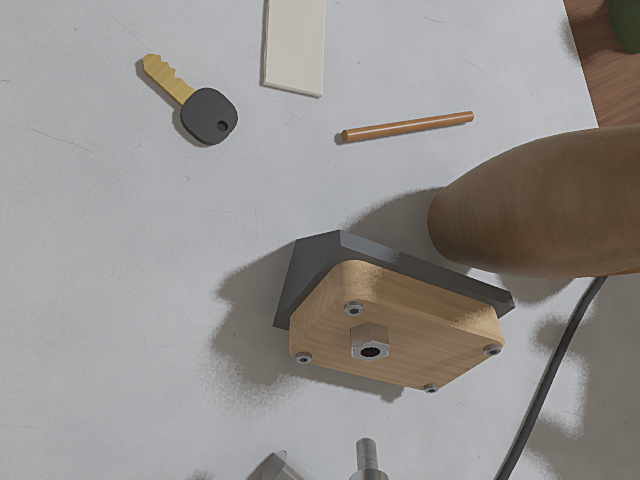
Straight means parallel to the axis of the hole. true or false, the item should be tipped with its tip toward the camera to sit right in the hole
true
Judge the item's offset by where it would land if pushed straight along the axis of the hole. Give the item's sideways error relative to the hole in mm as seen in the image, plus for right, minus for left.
-3.9 mm
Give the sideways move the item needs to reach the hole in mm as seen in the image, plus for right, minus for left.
+3.9 mm
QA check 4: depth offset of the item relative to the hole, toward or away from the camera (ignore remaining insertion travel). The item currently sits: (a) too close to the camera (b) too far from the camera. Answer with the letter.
b
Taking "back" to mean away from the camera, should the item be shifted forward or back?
forward
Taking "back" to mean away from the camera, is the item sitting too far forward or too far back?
too far back
